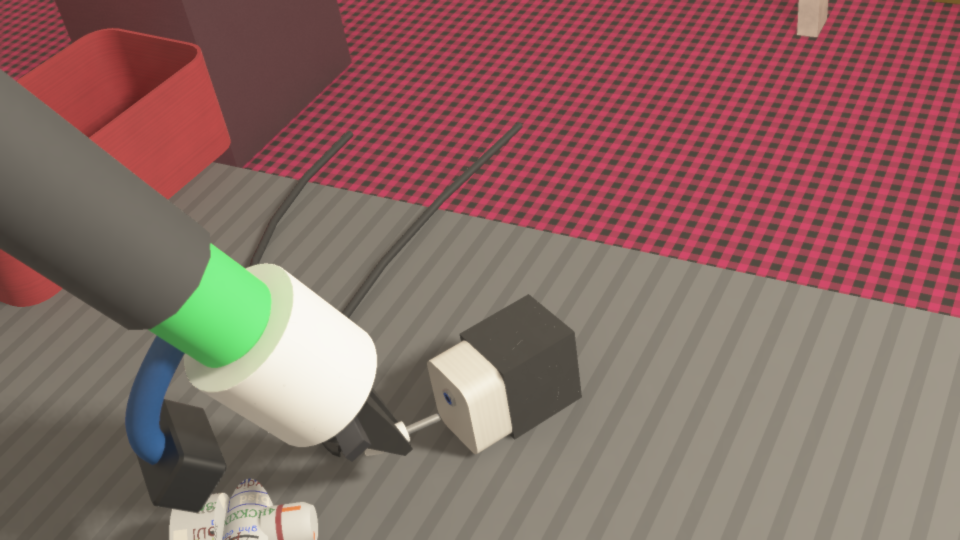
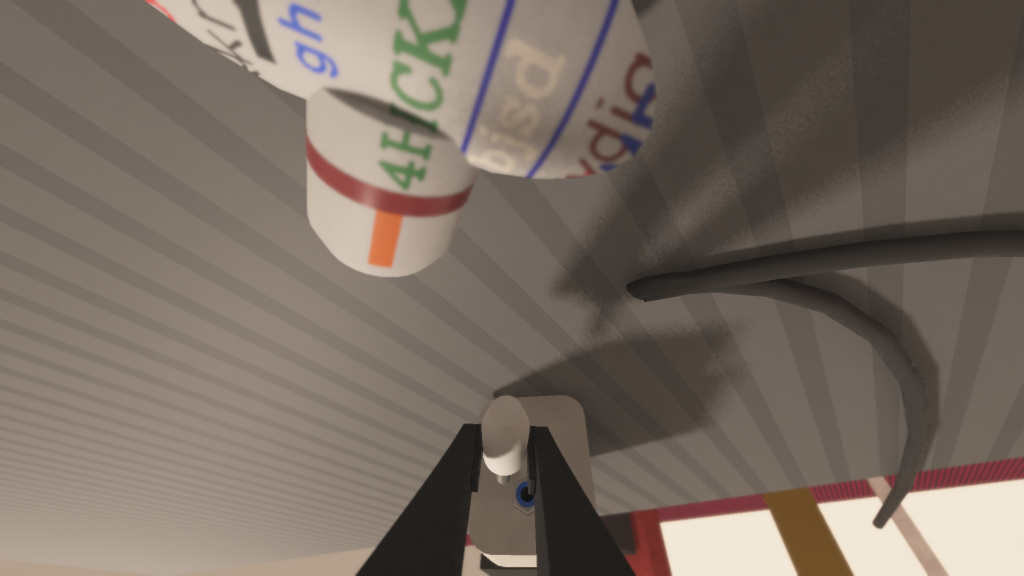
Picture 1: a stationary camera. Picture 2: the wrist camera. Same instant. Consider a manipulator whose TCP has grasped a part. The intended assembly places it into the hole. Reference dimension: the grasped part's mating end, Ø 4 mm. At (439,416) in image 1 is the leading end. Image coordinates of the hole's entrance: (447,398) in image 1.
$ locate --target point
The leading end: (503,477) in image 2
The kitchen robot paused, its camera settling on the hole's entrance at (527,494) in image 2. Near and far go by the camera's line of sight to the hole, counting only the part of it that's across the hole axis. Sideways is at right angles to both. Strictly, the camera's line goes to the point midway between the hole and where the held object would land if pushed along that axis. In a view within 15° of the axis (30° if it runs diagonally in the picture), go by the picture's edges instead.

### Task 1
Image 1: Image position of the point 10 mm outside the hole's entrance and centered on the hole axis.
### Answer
(430,408)
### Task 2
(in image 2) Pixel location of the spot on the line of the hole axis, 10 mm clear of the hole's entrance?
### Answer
(522,483)
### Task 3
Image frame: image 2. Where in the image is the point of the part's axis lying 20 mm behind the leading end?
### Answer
(504,449)
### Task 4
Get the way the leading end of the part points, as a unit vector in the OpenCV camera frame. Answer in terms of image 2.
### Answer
[-0.03, 0.72, 0.69]
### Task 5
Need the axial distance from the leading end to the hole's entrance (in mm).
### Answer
9
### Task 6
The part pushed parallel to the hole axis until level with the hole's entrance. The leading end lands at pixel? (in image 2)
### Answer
(508,487)
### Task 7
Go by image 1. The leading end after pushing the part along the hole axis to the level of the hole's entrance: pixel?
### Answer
(454,407)
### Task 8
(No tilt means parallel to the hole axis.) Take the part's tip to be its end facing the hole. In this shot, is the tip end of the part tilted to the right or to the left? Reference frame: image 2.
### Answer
It's tilted to the left.
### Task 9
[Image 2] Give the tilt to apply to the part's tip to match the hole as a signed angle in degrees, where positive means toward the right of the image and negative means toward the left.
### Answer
+9.7°
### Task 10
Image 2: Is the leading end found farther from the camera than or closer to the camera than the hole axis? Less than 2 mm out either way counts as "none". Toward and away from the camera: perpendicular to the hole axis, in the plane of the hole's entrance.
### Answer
Farther
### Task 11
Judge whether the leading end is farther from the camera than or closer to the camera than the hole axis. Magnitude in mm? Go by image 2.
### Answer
4 mm farther
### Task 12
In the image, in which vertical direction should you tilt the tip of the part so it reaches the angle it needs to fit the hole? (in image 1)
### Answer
Up
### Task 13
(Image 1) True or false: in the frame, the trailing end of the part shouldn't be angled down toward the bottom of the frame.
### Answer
False
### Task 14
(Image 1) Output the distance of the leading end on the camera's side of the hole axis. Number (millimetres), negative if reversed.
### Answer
2
